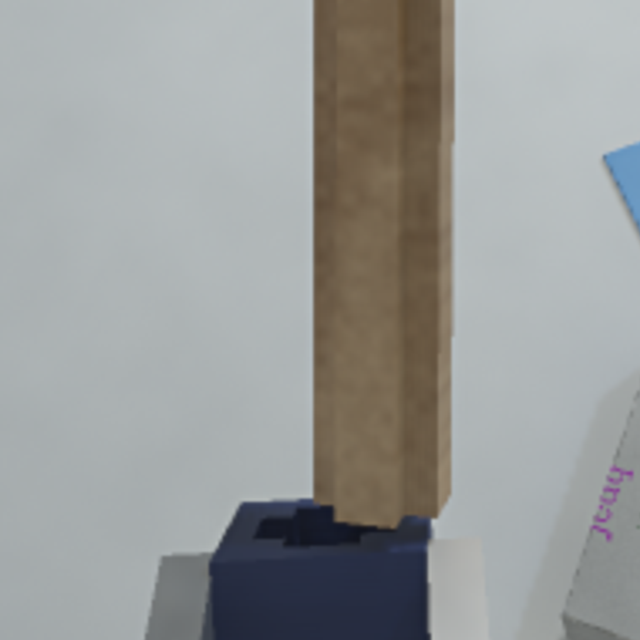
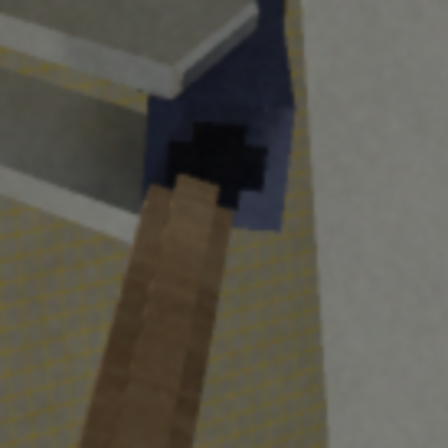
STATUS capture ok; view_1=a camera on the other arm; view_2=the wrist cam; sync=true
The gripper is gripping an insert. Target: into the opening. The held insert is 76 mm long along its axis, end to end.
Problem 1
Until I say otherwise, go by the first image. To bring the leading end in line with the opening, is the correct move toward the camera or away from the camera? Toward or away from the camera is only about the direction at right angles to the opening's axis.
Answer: away

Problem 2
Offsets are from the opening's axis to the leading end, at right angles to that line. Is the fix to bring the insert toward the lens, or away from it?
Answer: Away from the lens, 3.6 mm.

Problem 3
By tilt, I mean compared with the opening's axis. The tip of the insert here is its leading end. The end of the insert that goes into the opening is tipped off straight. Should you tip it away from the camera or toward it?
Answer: toward

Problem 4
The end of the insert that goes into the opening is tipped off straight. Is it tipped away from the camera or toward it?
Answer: away

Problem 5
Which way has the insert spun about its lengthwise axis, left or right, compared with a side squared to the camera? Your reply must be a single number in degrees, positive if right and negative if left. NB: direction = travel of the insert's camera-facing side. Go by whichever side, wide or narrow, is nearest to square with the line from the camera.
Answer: -15

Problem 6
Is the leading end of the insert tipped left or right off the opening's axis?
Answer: left

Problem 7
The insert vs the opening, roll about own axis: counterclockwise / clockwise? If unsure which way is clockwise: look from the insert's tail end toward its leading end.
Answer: clockwise

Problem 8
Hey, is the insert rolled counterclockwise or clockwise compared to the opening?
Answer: clockwise
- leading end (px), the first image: (382, 499)
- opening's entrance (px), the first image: (326, 524)
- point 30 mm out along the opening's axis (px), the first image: (301, 162)
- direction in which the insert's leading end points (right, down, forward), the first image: [0.00, 1.00, 0.07]
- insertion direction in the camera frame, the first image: [0.07, 1.00, -0.06]
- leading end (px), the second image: (186, 213)
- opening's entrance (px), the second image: (216, 166)
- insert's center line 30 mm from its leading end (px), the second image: (143, 402)
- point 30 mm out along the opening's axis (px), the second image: (221, 330)
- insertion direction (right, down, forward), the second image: [0.03, -0.43, 0.90]
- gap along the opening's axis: 2.6 mm
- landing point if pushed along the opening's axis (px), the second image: (186, 201)
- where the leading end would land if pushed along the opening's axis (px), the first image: (384, 532)

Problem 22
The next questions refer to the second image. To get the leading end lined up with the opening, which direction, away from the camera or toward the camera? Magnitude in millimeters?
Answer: toward, 4.7 mm

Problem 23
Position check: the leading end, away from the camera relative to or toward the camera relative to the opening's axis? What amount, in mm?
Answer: away, 4.7 mm

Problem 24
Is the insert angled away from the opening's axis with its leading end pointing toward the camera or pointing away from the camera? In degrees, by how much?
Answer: toward, 4 degrees

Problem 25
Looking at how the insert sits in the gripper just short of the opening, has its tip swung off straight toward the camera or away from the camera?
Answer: Its tip has swung 4° toward the camera.
